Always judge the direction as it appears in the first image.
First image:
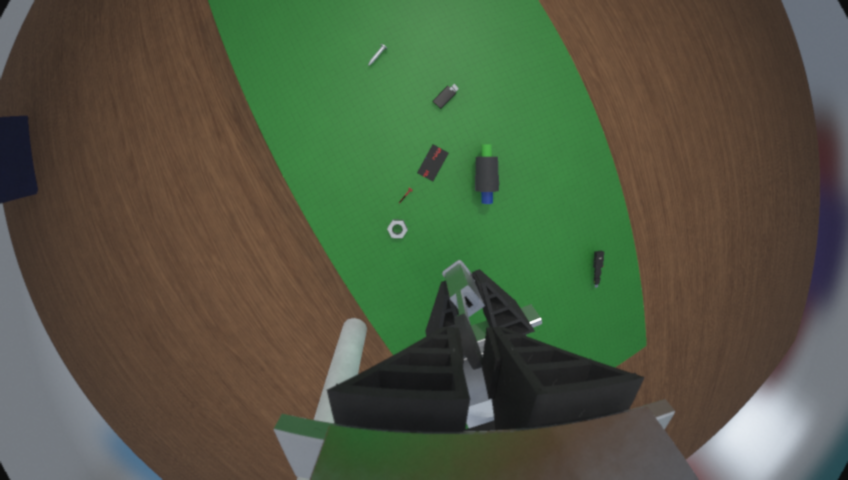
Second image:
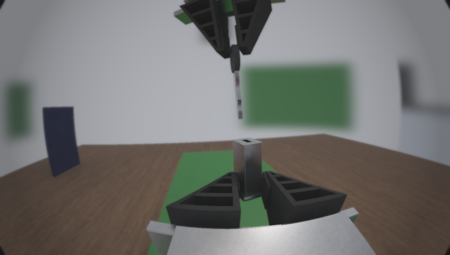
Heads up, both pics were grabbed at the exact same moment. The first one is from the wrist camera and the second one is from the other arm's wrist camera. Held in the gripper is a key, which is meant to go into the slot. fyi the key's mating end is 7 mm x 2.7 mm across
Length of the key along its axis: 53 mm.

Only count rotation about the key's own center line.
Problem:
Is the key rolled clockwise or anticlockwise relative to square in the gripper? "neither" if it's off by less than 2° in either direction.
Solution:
anticlockwise
